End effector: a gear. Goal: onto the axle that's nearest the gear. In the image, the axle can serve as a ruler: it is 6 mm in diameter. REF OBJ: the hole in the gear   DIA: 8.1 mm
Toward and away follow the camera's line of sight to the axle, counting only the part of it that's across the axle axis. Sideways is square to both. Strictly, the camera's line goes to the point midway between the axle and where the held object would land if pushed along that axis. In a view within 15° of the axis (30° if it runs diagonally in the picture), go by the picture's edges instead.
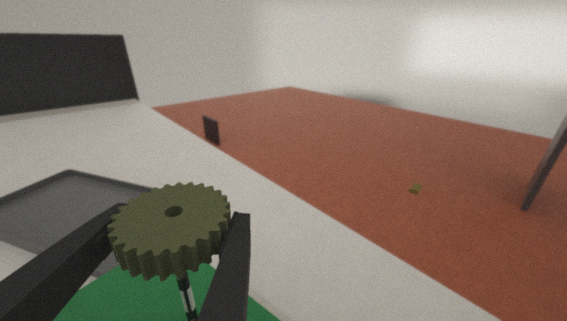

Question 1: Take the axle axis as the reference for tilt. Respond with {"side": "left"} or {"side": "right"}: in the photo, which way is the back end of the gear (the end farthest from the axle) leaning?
{"side": "right"}

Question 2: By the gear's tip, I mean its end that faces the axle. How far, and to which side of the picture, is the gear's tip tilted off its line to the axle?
2° to the left

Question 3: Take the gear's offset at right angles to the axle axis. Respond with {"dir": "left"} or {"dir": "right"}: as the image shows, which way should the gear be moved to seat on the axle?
{"dir": "left"}

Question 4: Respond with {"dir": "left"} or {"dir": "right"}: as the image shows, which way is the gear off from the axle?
{"dir": "right"}
